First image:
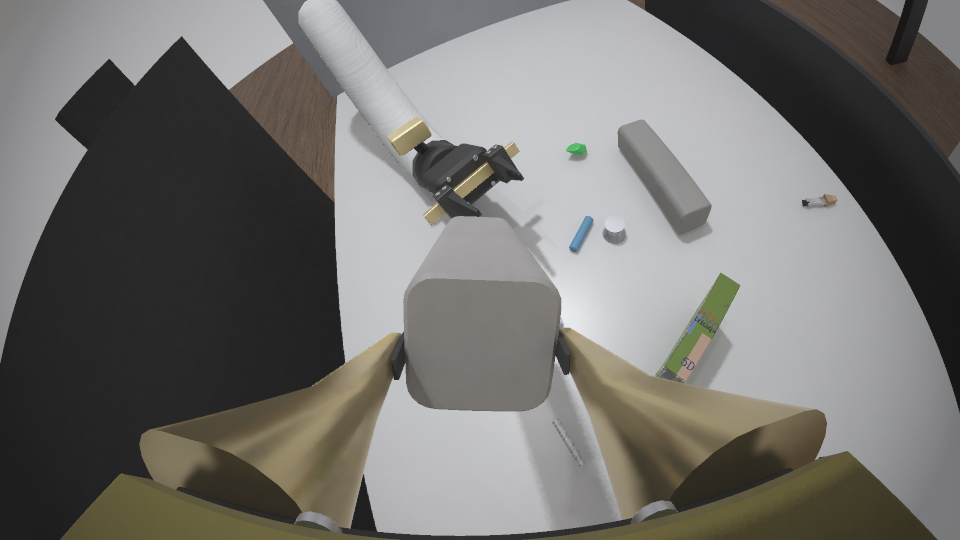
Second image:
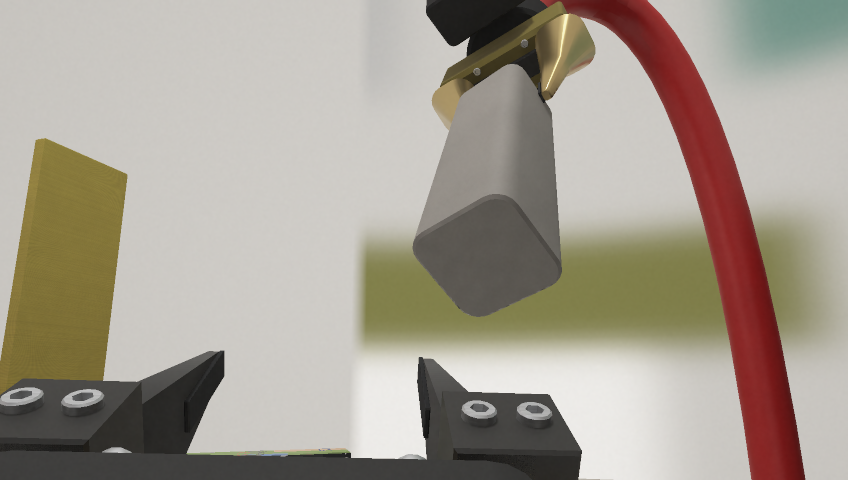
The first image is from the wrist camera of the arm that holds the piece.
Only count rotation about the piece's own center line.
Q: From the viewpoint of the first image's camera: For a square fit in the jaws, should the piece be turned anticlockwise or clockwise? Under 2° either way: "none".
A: anticlockwise
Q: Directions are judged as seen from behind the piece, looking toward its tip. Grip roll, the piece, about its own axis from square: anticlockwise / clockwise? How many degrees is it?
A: 4° clockwise
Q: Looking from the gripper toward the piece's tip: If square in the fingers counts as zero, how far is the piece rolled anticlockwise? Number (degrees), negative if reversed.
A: -4
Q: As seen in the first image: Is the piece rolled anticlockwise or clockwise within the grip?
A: clockwise
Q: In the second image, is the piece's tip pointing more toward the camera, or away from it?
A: toward
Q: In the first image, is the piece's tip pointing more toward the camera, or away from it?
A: away
